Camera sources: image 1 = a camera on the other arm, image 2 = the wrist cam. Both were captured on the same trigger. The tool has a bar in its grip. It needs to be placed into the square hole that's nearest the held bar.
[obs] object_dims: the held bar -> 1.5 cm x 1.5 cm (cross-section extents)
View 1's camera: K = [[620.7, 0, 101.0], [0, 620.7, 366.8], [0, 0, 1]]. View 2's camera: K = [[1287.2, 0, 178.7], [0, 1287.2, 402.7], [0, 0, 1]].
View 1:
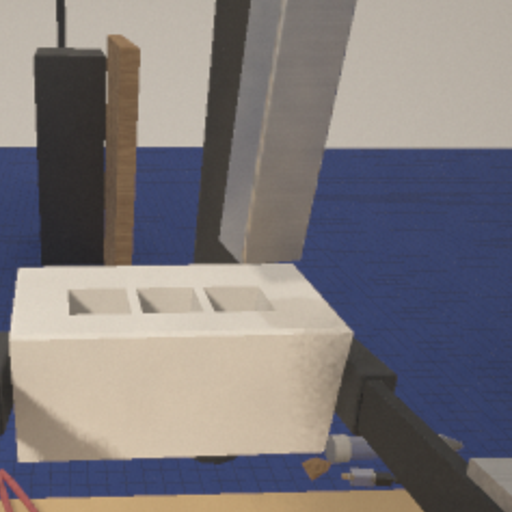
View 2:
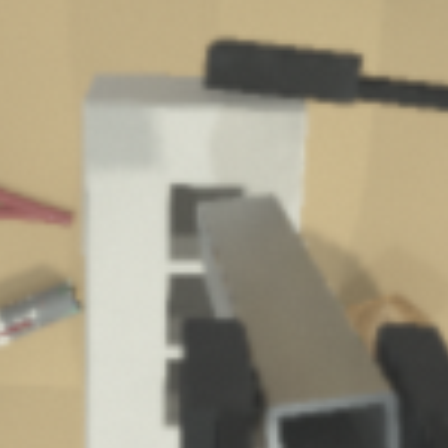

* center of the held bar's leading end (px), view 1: (258, 248)
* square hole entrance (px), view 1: (237, 298)
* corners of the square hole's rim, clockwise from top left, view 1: (202, 286), (258, 285), (276, 310), (215, 312)
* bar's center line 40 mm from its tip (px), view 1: (291, 64)
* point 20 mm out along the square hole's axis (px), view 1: (248, 222)
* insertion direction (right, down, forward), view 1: [-0.01, 0.86, 0.51]
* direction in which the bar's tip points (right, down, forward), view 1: [-0.02, 0.82, 0.58]
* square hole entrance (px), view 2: (207, 224)
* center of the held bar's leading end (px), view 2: (240, 237)
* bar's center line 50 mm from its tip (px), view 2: (278, 326)
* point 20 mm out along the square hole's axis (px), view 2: (209, 251)
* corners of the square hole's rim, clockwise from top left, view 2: (169, 184), (248, 186), (244, 262), (167, 260)
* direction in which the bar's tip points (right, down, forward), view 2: [-0.07, -0.38, 0.92]
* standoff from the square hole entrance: 1.55 cm
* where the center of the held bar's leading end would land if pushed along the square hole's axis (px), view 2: (237, 216)
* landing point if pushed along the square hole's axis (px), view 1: (250, 307)
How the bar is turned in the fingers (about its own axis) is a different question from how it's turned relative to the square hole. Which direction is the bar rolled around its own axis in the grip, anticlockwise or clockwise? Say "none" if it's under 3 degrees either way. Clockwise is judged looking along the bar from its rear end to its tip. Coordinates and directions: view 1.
anticlockwise
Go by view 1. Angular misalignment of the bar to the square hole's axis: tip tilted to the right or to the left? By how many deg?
left, 1 degree
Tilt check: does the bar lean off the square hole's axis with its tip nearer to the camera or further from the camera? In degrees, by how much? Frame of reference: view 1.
further, 4 degrees
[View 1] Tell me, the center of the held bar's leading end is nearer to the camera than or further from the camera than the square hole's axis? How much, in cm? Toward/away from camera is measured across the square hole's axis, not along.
nearer, 0.50 cm
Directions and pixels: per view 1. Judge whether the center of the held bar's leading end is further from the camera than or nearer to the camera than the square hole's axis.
nearer
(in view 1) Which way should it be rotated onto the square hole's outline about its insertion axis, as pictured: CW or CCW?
CW
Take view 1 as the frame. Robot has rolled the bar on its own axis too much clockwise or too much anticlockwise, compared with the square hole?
anticlockwise
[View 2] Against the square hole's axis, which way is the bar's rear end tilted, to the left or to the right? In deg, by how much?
right, 4 degrees
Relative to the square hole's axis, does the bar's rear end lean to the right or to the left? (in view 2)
right
